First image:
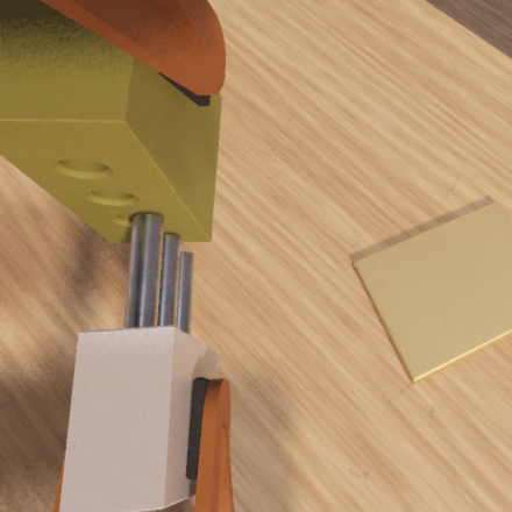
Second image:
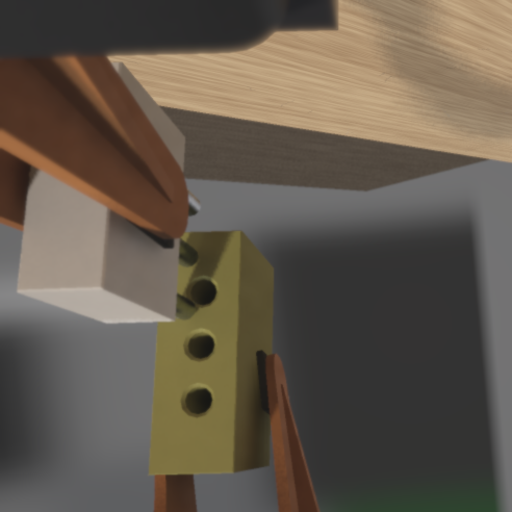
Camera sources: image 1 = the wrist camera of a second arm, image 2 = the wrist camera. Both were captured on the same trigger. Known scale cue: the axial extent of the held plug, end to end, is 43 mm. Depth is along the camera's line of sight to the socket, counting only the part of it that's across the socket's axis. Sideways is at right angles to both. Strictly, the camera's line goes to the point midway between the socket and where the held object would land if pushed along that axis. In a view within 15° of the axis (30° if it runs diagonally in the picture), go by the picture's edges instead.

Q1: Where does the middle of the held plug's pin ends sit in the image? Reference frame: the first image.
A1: [167, 238]
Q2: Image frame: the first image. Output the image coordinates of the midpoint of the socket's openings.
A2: [112, 198]
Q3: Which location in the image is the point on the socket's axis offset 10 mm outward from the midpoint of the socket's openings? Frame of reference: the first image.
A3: [103, 262]
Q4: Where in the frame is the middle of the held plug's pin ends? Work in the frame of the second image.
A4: [187, 257]
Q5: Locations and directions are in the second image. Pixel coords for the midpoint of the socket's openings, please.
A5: [200, 344]
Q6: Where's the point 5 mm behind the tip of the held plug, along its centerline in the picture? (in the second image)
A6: [178, 250]
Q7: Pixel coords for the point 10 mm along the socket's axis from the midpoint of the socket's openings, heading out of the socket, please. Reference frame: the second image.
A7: [182, 337]
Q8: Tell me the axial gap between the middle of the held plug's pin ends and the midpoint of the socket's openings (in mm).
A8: 0.9
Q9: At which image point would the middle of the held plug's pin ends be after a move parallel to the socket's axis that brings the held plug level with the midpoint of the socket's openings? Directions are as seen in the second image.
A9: [189, 258]
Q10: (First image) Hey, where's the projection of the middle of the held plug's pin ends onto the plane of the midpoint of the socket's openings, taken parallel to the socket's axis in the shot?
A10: [167, 233]
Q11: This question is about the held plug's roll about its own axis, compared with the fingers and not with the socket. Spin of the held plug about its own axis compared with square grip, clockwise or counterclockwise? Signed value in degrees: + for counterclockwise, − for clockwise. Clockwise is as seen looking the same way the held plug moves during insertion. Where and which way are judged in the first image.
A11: 0.0
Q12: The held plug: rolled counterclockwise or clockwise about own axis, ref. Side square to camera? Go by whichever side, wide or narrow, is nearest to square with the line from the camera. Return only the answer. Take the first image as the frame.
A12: Counterclockwise
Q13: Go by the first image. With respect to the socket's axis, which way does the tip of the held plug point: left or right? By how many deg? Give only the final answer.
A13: 1.8° left
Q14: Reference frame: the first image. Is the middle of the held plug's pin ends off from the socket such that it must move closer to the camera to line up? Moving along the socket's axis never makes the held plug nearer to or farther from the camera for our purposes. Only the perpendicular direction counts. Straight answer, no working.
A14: Yes
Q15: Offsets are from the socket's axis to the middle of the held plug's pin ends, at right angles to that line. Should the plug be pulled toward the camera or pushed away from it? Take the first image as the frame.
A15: pulled
